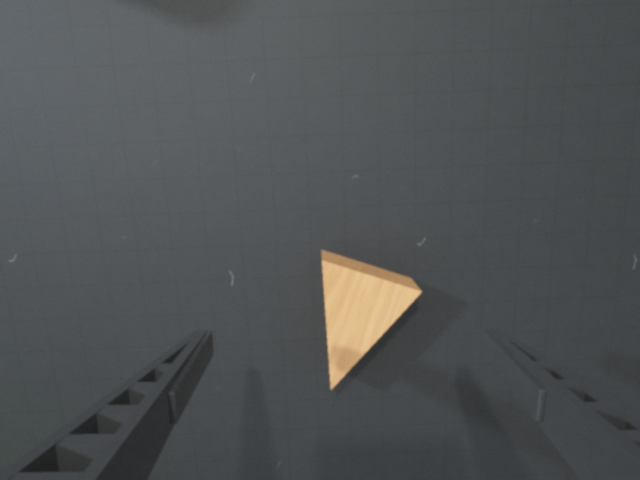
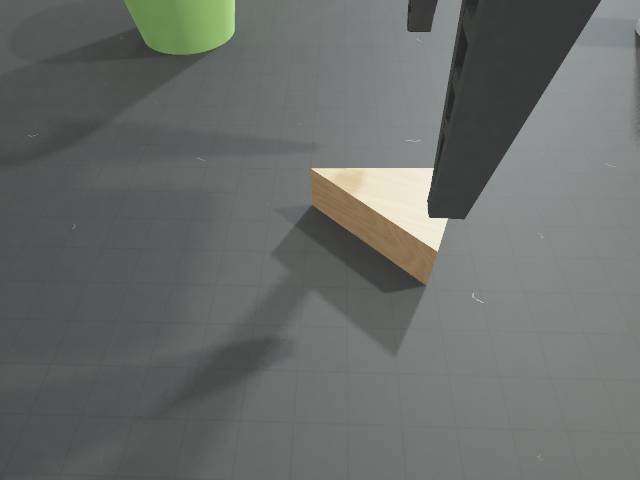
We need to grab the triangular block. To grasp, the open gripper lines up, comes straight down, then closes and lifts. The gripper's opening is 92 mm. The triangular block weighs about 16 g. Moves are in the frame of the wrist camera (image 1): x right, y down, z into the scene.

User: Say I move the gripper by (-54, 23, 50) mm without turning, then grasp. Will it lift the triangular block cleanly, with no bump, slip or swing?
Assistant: No
